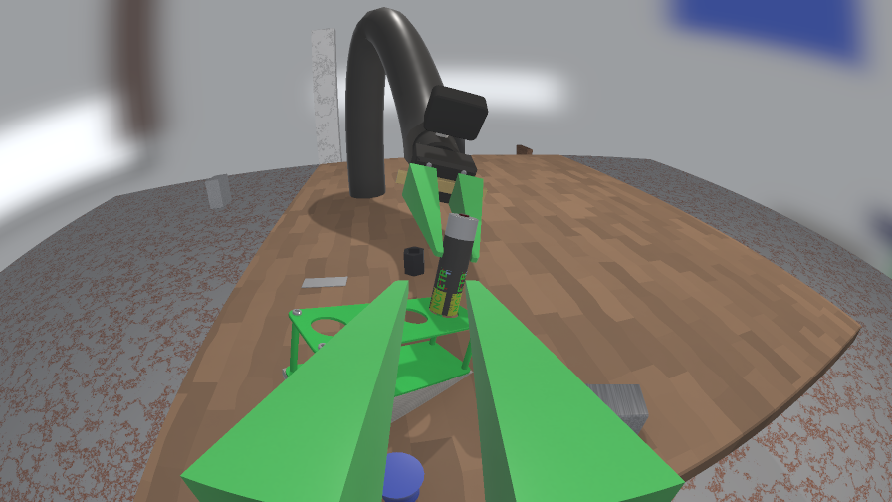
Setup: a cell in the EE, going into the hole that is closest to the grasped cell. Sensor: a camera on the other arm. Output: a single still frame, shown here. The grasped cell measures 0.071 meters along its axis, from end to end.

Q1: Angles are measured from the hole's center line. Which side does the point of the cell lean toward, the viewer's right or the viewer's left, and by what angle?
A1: The viewer's right, 1.7°
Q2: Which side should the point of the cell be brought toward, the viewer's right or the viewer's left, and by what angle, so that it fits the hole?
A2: The viewer's left, 1.7°
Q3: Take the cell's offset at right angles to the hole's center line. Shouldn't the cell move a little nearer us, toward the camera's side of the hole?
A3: No
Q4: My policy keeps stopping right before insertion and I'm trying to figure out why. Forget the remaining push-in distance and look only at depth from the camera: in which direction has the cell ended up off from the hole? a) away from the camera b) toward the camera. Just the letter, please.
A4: b
